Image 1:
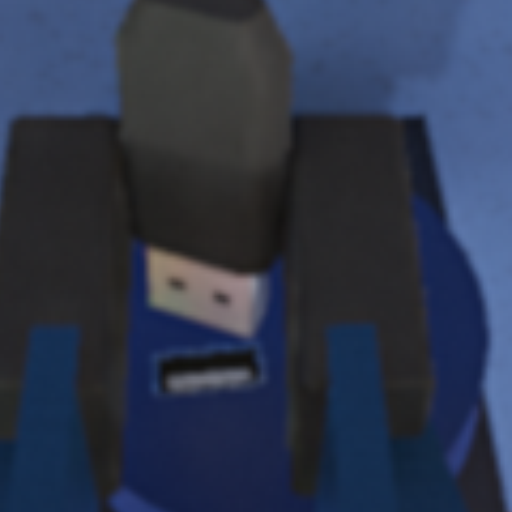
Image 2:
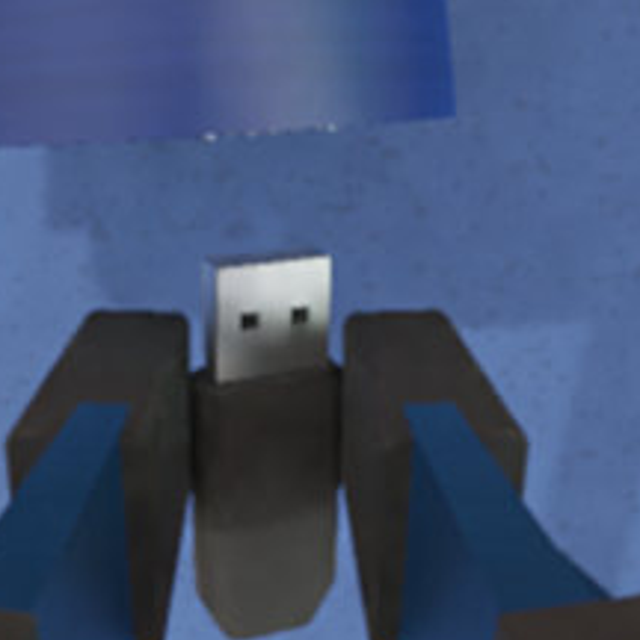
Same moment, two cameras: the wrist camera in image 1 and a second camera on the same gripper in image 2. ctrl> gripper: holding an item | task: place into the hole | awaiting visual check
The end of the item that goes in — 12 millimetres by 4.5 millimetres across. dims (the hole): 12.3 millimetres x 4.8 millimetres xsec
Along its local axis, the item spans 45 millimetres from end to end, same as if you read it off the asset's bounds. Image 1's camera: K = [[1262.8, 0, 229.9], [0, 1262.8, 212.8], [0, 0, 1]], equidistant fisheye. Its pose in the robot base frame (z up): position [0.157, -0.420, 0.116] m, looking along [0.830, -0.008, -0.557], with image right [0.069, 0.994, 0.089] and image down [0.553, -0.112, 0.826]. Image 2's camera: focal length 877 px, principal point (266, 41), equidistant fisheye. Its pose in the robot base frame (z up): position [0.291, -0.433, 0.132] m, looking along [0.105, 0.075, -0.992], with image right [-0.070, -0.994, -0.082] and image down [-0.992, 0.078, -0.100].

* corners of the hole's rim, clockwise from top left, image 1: (155, 357), (257, 345), (261, 381), (157, 393)
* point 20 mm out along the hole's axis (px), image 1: (191, 284)
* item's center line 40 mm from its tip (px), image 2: (266, 589)
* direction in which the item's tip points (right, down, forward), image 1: [0.00, 0.64, 0.77]
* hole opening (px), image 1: (207, 369)
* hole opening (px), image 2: (269, 132)
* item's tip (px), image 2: (266, 256)
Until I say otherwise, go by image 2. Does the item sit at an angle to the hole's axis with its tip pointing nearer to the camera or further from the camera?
nearer
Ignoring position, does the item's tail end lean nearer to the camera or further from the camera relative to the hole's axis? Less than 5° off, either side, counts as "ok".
further
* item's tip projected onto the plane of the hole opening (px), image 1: (217, 356)
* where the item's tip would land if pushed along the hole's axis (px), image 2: (257, 132)
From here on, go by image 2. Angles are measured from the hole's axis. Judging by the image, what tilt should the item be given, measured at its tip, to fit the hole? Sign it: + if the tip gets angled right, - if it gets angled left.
-4°
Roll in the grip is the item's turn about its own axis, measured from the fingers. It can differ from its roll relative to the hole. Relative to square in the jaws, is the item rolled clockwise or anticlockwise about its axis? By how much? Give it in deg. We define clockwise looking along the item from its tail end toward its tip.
clockwise, 22°
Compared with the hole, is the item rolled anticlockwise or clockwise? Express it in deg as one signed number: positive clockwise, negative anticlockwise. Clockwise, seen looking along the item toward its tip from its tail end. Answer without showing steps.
27
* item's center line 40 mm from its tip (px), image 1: (202, 37)
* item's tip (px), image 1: (208, 306)
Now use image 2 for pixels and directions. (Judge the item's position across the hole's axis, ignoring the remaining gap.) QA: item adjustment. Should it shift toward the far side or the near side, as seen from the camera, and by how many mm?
Near side, 2 mm
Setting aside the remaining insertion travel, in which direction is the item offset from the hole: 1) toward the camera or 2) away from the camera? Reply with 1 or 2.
2
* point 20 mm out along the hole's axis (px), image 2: (283, 334)
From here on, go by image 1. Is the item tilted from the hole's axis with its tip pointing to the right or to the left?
left
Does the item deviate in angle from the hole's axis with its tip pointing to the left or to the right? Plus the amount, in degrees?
left, 5°
